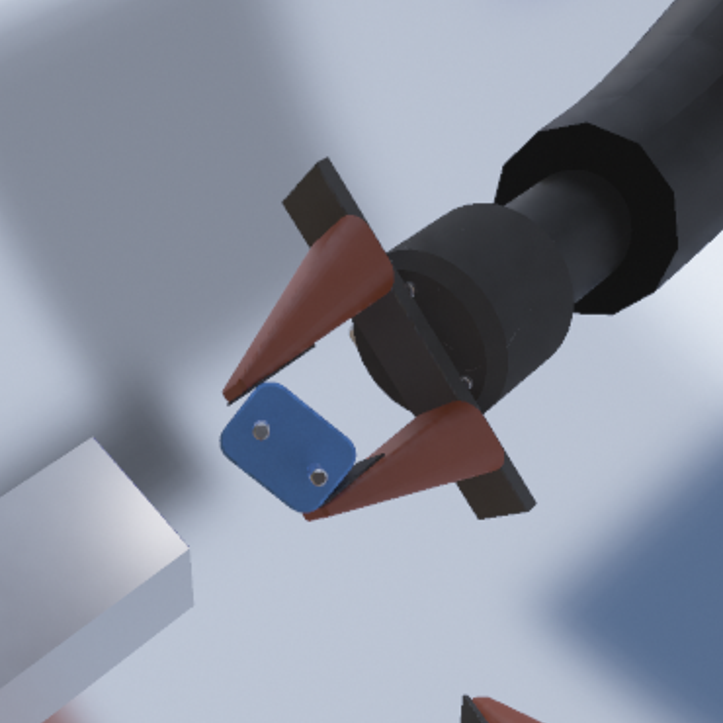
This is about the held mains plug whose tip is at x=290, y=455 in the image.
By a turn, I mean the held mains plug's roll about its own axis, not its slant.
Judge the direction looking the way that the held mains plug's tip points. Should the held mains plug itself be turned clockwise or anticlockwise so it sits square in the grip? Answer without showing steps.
anticlockwise

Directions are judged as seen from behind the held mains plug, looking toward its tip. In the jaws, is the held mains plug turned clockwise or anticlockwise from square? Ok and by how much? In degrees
clockwise, 17.9 deg

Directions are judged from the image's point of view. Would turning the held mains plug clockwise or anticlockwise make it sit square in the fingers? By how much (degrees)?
clockwise, 17.9 deg

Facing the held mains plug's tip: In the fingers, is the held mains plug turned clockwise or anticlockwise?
anticlockwise
